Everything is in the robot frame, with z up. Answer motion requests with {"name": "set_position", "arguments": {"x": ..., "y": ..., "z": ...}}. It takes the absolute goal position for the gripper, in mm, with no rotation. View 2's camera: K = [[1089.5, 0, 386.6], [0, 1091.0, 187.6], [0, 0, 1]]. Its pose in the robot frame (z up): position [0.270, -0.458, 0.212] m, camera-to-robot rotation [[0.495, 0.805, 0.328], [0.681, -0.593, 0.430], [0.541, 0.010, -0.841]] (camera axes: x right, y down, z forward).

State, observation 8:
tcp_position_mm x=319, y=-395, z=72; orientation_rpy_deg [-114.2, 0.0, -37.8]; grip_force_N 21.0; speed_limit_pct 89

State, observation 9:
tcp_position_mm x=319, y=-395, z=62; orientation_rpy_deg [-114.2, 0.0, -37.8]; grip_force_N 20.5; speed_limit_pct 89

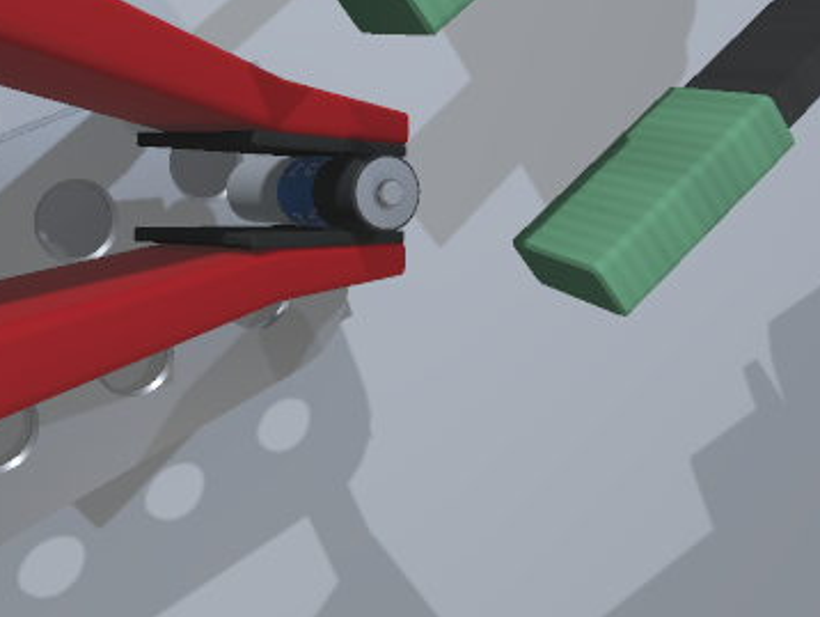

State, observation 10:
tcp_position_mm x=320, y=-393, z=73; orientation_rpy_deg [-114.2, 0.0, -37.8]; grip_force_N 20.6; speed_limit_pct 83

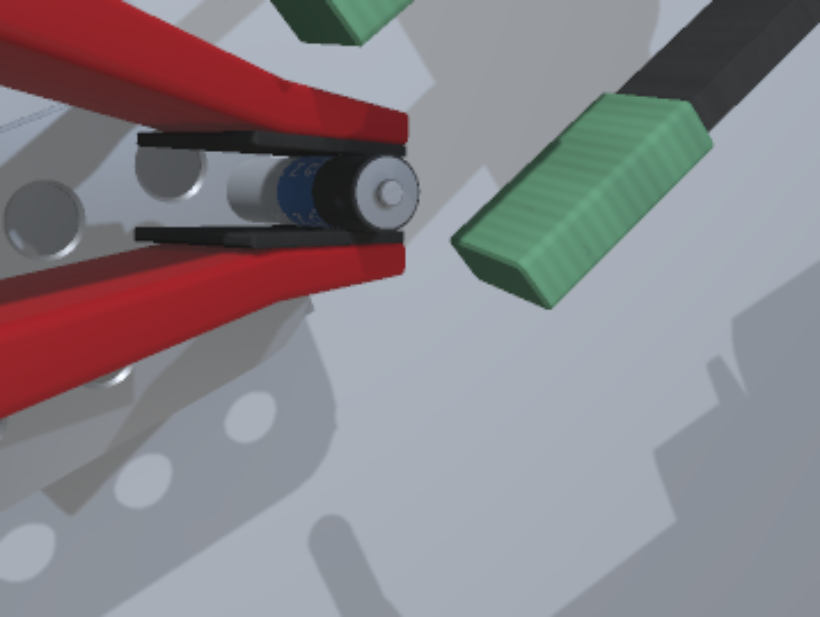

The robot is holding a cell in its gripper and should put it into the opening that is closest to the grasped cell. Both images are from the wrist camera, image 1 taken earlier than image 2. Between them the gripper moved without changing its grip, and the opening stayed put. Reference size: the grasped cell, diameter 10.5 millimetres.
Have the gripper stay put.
{"name": "set_position", "arguments": {"x": 320, "y": -393, "z": 73}}
